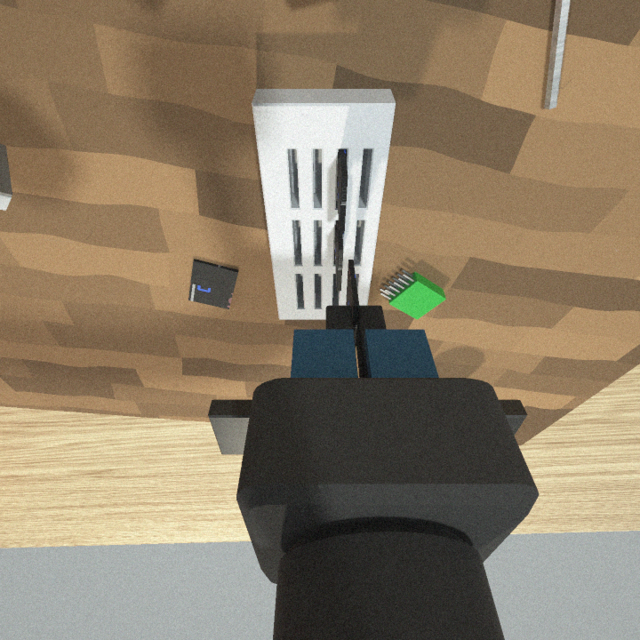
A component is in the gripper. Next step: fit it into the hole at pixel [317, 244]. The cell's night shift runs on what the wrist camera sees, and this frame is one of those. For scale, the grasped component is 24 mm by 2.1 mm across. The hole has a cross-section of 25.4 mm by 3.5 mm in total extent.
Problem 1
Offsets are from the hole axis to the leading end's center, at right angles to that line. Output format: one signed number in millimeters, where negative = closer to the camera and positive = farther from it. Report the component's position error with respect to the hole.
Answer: 7.5
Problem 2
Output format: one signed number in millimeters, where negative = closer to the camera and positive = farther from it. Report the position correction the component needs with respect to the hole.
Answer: -7.5
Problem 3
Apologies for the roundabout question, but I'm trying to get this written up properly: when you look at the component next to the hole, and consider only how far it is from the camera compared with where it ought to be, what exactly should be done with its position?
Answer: Move it closer to the camera
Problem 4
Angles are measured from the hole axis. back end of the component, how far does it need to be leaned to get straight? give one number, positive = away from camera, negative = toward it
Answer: +8.5°
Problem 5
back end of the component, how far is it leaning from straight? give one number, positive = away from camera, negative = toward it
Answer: -8.5°
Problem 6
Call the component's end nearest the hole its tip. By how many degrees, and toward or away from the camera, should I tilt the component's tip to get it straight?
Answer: 8.5 degrees, toward the camera.
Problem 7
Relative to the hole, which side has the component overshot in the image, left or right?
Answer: Right
